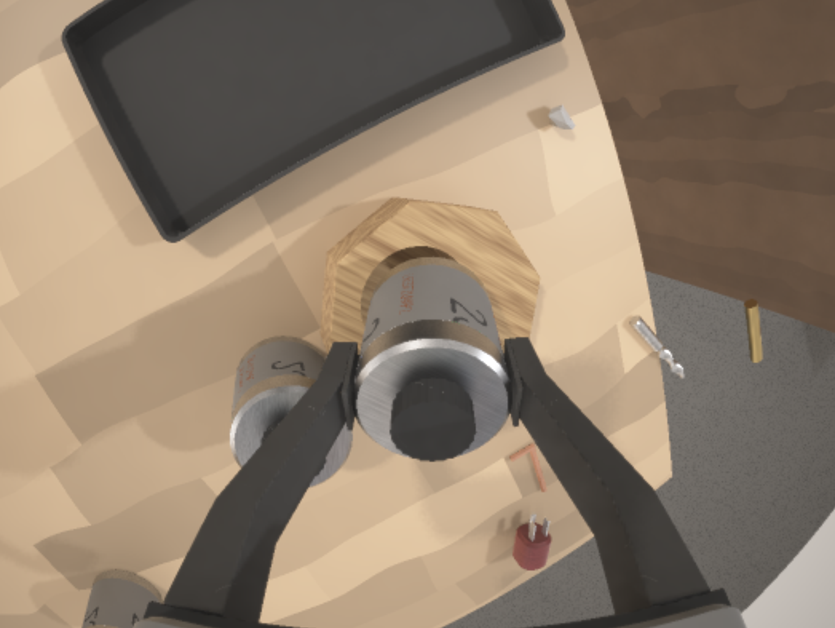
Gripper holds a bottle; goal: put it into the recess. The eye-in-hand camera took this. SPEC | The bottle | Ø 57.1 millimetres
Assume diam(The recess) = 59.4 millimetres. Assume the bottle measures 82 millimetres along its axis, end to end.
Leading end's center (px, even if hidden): (430, 310)
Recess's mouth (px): (417, 303)
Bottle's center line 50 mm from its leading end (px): (431, 374)
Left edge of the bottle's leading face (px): (374, 307)
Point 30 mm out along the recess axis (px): (438, 321)
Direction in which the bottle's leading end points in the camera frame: [0.00, -0.45, 0.89]
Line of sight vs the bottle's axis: 30°
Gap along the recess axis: 18.1 mm
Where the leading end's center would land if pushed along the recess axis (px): (418, 300)

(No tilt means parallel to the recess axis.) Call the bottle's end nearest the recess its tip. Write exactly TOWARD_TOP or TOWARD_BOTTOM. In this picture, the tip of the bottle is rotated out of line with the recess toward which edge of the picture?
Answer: TOWARD_TOP

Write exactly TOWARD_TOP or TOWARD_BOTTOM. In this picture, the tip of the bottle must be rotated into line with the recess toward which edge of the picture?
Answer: TOWARD_BOTTOM

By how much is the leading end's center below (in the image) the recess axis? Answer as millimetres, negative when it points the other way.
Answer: -1.5
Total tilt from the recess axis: 22°
